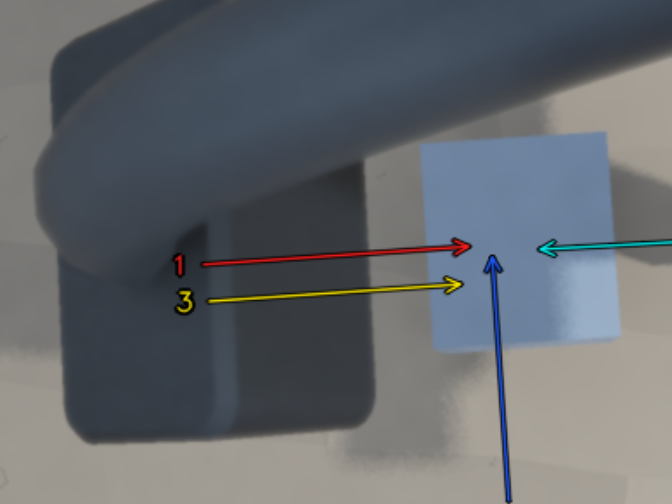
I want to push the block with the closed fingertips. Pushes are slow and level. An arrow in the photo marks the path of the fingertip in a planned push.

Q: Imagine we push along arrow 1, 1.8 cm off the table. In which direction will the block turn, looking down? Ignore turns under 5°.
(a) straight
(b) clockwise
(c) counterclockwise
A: a
